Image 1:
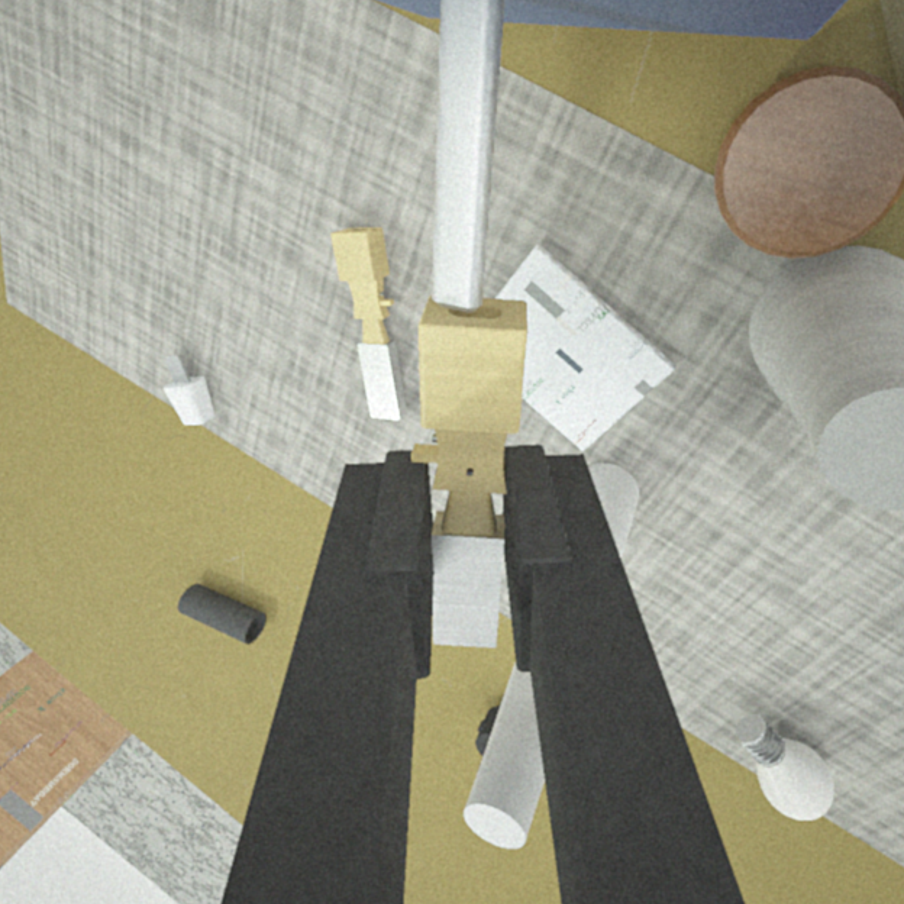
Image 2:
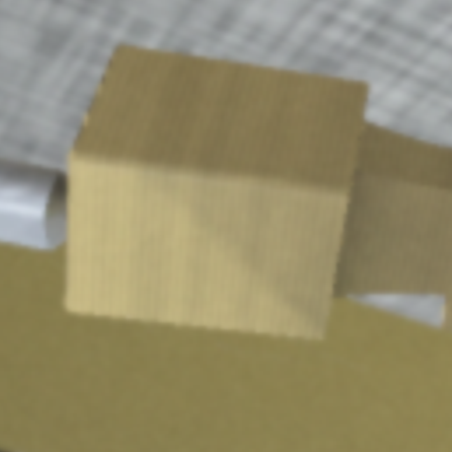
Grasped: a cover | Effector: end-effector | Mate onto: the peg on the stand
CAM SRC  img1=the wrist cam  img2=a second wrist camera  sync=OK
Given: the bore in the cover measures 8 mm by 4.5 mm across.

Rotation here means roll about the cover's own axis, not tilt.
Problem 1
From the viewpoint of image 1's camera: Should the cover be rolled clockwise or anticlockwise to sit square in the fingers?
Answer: anticlockwise
